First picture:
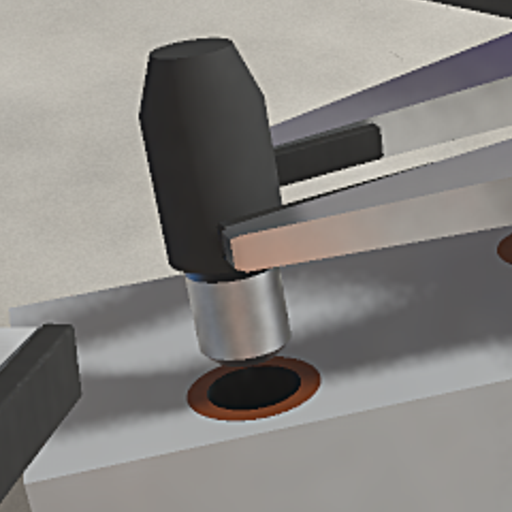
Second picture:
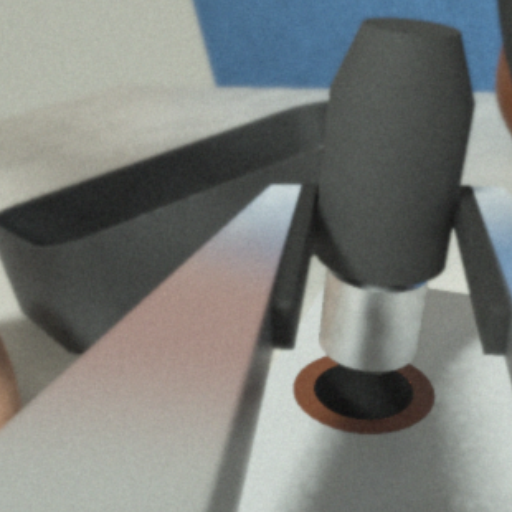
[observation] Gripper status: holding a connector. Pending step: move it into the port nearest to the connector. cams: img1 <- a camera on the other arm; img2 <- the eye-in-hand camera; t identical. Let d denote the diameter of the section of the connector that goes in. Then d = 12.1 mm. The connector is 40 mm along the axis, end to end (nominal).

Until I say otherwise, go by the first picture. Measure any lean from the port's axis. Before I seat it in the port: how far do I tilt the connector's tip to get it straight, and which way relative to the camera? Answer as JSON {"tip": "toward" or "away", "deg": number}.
{"tip": "away", "deg": 3.6}
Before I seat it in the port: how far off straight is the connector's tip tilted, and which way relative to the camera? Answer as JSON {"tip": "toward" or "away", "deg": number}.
{"tip": "toward", "deg": 3.6}
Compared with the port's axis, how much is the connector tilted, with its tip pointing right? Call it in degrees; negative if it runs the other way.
0.4
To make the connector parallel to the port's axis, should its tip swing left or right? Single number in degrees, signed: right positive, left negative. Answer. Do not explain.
-0.4
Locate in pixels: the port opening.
(253, 387)
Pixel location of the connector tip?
(247, 353)
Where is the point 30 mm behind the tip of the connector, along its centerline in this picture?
(205, 127)
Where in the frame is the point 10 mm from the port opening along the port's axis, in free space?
(241, 319)
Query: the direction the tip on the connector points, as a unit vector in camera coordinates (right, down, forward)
[0.12, 0.87, 0.47]
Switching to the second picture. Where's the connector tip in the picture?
(365, 355)
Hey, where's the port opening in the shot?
(363, 389)
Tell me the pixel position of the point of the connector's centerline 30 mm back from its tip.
(398, 119)
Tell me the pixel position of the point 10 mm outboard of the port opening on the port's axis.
(368, 320)
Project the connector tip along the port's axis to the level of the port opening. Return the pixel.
(363, 389)
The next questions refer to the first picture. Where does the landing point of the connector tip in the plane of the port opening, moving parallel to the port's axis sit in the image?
(253, 387)
